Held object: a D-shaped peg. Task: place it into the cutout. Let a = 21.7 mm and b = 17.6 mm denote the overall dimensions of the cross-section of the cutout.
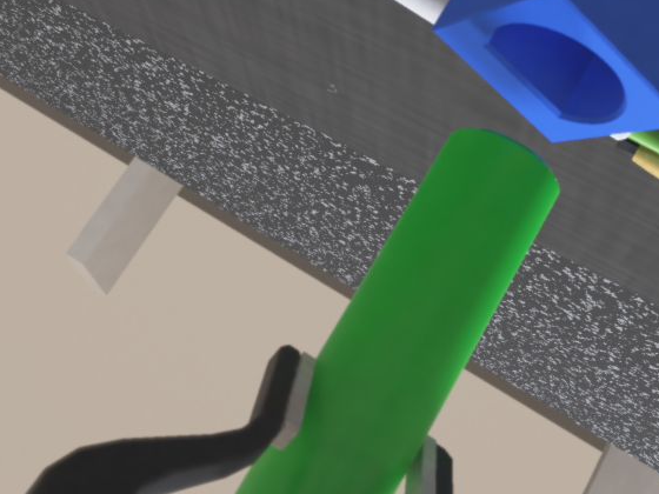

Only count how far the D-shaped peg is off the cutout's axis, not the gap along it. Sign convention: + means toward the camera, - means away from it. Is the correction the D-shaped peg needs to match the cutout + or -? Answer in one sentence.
The correction is +.

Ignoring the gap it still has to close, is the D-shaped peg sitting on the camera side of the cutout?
No

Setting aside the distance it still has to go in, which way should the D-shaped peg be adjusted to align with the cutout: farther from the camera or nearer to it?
Nearer
